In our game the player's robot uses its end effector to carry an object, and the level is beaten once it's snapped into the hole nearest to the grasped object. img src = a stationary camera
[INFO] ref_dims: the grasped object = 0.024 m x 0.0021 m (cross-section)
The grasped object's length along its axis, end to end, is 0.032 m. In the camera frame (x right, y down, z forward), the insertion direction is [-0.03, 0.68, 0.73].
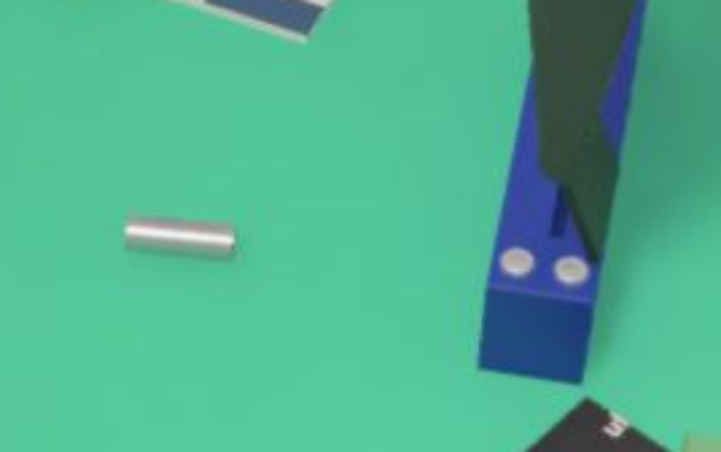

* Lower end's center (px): (605, 215)
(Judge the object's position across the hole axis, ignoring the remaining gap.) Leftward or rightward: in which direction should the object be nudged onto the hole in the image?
Leftward
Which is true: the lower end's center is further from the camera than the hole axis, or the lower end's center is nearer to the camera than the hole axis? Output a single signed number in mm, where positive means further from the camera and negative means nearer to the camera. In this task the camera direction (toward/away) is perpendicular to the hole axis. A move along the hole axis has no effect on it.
-9.5
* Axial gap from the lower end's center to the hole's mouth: 4.0 mm
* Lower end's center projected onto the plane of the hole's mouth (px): (603, 231)
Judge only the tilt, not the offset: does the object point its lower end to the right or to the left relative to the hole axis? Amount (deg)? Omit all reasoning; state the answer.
Right, 21°
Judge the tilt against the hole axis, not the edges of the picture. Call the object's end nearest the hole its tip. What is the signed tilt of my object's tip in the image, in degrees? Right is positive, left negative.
21°
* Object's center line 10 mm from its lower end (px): (590, 175)
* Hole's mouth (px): (565, 188)
